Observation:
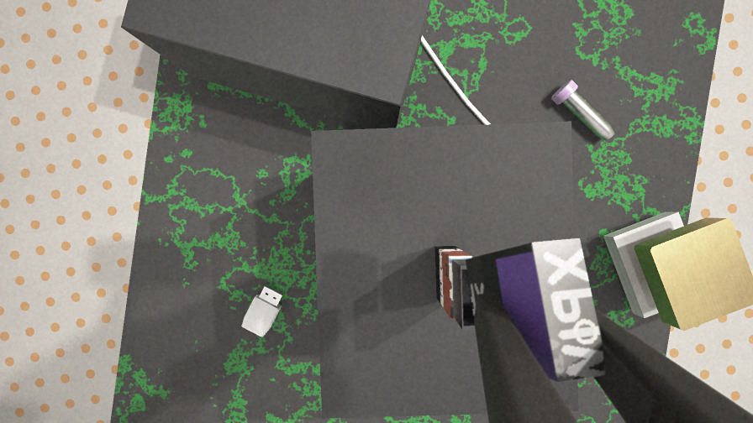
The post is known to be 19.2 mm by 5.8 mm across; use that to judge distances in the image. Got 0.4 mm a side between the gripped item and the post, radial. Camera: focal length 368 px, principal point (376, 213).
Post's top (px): (471, 297)
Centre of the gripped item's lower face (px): (488, 301)
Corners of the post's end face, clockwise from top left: (460, 265), (480, 265), (482, 329), (462, 329)
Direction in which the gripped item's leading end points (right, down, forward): [-0.11, 0.21, 0.97]
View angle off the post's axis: 19°
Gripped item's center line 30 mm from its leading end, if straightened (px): (540, 348)
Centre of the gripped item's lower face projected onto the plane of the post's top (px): (471, 287)
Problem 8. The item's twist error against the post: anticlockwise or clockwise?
The twist error is anticlockwise.
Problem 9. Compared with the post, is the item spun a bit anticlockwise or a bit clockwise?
anticlockwise
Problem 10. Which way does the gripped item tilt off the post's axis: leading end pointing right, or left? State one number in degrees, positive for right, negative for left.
-7
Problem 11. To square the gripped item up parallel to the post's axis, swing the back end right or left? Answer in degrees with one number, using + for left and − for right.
7
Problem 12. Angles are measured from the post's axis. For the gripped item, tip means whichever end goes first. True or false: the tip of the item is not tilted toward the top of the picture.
True
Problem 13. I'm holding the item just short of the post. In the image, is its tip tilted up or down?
Down
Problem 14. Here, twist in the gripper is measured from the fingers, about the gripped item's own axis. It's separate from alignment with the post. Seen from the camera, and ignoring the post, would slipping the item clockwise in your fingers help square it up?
Yes
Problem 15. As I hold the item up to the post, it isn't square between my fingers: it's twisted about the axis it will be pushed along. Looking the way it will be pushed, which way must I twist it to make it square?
Clockwise
